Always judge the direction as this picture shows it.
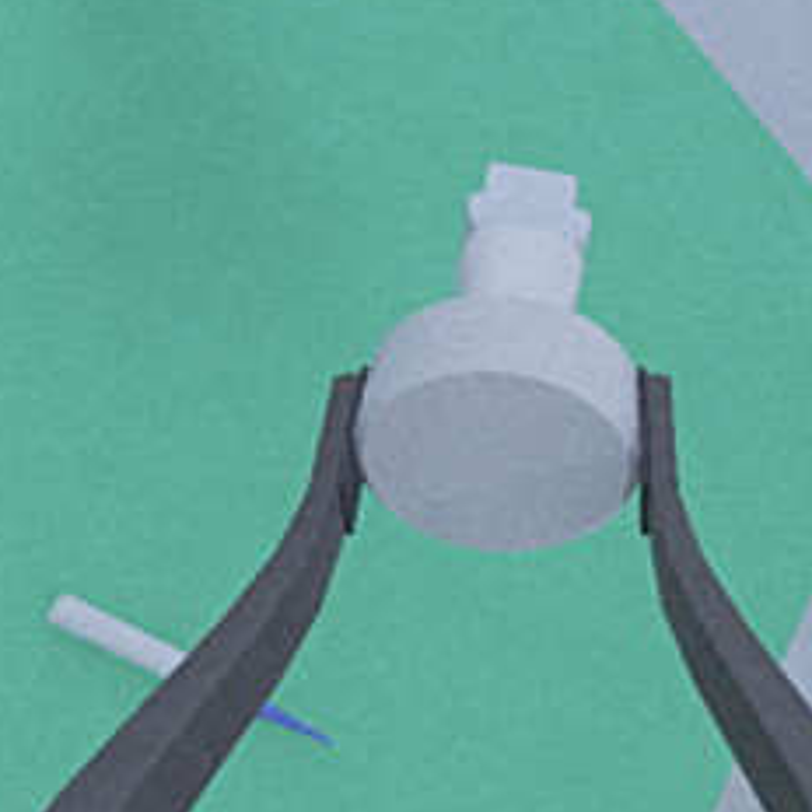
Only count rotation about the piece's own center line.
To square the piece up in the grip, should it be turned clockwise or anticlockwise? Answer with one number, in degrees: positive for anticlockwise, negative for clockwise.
11

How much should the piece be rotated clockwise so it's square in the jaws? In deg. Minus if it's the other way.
-11
